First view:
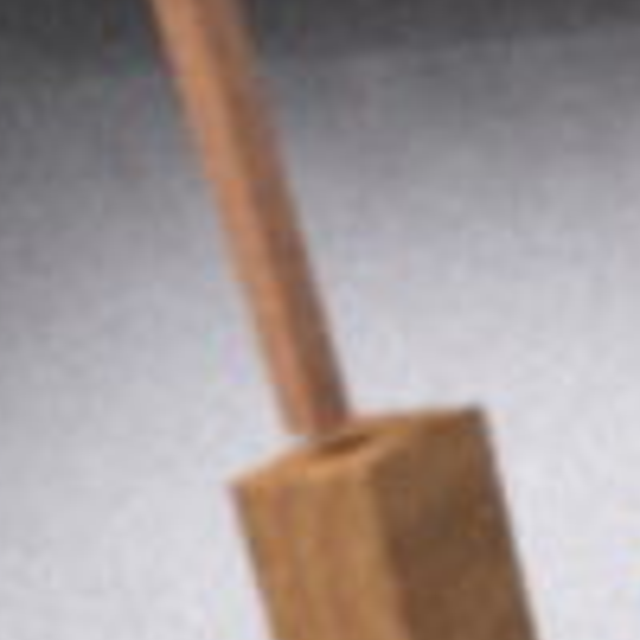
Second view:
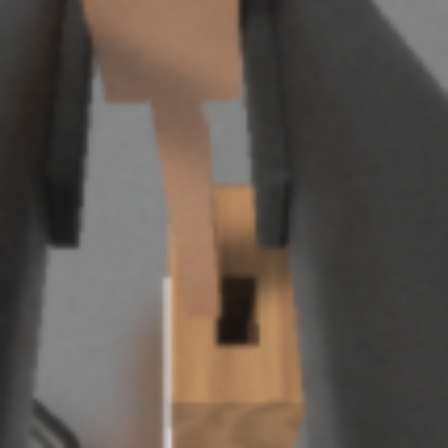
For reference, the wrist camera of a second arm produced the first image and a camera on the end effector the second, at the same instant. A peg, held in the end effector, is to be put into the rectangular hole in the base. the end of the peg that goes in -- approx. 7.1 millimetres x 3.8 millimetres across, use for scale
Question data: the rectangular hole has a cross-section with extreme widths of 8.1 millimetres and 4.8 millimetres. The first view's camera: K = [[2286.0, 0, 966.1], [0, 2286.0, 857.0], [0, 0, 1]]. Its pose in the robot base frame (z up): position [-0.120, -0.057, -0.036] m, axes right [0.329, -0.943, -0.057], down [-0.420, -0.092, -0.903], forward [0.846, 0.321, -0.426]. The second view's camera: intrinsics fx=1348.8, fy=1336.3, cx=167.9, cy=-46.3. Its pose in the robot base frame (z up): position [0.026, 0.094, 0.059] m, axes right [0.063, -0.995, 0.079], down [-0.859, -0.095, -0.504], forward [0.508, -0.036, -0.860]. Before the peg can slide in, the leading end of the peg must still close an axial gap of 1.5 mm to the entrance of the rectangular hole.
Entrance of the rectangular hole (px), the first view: [345, 446]
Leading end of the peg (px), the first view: [320, 428]
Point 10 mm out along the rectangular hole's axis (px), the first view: [319, 346]
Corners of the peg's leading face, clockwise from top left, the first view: [286, 439], [323, 422], [355, 418], [318, 435]
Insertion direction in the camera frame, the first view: [0.14, 0.90, 0.40]
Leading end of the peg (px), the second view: [203, 287]
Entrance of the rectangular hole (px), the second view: [236, 311]
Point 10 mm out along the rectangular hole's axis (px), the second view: [239, 285]
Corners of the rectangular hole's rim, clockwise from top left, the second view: [214, 276], [256, 276], [259, 347], [216, 347]
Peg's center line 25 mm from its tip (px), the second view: [193, 206]
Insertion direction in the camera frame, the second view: [0.01, 0.51, 0.86]
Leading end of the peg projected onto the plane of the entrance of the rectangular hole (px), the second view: [203, 290]
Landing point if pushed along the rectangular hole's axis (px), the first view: [324, 443]
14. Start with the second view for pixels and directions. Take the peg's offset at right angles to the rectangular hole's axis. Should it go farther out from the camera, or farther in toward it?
Farther in toward the camera, 2.0 mm.
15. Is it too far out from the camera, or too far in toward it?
Too far out from the camera, 2.0 mm.
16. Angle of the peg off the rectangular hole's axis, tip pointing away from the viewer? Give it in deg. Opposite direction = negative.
-1.2
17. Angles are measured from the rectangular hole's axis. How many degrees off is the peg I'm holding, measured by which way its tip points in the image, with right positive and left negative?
2.9°
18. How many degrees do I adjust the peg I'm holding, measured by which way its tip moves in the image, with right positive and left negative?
-2.9°
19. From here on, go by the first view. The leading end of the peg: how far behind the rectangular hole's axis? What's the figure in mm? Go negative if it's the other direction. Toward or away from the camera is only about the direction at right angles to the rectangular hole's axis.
4.0
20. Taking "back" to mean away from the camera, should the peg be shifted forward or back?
forward
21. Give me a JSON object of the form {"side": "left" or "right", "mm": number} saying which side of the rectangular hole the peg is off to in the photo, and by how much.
{"side": "left", "mm": 1.9}
